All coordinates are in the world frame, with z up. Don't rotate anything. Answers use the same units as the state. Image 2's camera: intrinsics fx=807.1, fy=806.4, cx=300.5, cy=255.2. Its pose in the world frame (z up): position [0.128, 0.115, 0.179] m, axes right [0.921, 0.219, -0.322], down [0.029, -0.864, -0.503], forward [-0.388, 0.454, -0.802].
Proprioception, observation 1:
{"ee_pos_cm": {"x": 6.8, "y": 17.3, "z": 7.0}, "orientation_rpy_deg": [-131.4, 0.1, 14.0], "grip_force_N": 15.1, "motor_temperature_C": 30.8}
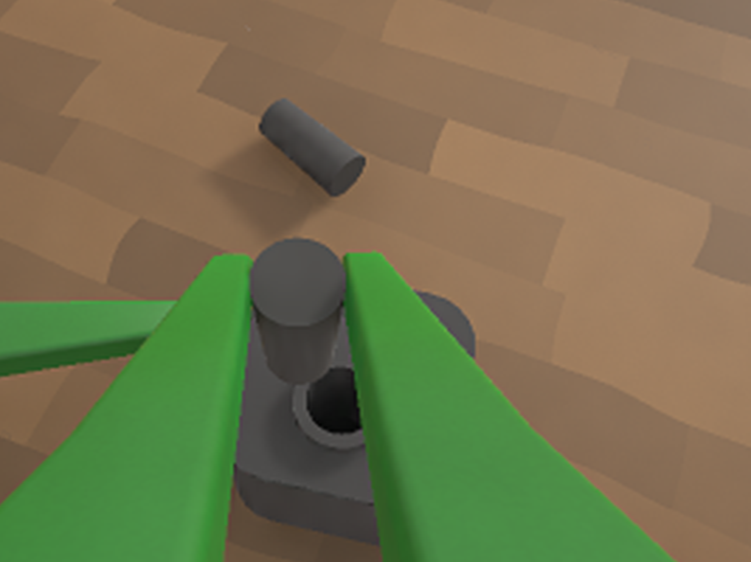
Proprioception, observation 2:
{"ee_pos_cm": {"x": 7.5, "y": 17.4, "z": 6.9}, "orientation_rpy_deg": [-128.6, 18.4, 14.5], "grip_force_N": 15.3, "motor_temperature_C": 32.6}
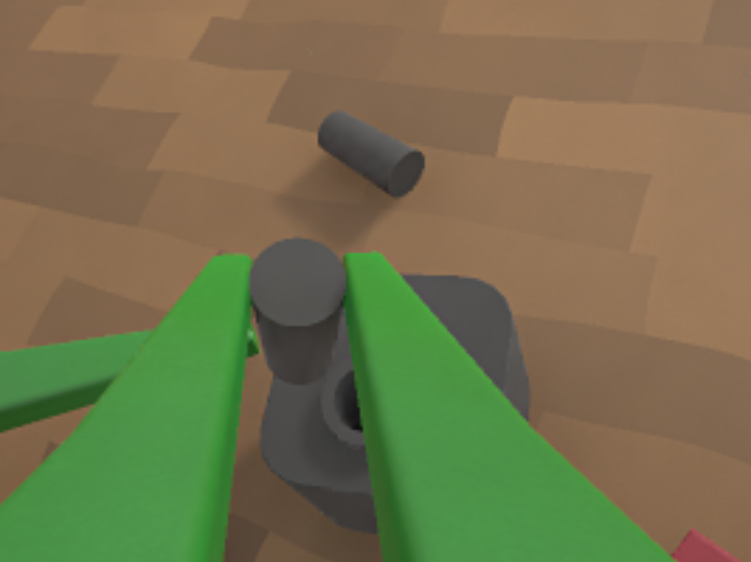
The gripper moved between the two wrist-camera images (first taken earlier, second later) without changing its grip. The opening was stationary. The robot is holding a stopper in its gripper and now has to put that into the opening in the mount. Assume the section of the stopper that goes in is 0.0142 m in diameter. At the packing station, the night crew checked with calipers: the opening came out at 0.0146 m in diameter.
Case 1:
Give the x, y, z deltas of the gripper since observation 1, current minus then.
{"x": 0.7, "y": 0.1, "z": -0.1}
